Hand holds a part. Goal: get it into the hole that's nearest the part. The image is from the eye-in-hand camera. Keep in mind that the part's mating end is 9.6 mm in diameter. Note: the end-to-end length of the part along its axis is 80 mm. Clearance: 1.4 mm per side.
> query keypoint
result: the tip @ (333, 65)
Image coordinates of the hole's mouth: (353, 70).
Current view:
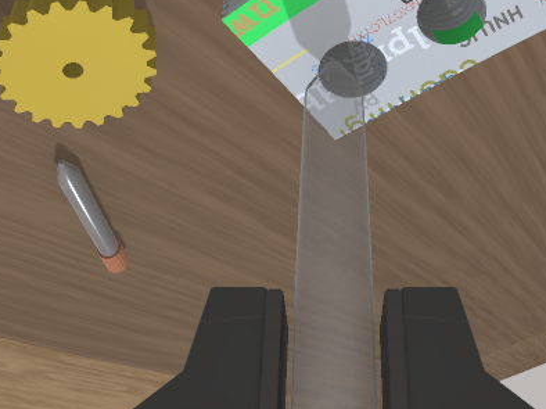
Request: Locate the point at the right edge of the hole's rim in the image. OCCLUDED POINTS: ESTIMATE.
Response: (387, 64)

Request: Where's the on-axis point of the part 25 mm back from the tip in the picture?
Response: (333, 166)

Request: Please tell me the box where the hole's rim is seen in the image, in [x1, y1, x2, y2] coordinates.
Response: [318, 40, 387, 97]

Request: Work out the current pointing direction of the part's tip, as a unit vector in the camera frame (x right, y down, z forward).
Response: [0.00, -0.85, 0.53]

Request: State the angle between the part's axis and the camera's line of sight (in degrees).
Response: 36

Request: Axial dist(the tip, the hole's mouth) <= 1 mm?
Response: Yes

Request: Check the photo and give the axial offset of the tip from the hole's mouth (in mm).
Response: 0

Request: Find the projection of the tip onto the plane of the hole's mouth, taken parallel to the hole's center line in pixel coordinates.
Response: (333, 64)

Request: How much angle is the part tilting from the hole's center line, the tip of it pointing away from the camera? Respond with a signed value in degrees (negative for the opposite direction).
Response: -2

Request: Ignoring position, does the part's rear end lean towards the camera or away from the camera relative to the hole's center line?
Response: Away

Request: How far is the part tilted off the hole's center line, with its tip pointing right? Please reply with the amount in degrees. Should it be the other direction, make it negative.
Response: +6

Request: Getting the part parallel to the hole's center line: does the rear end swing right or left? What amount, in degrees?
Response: 6° right

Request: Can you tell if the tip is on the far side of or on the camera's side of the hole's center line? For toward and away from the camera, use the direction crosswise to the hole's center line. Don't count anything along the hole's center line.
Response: Camera's side
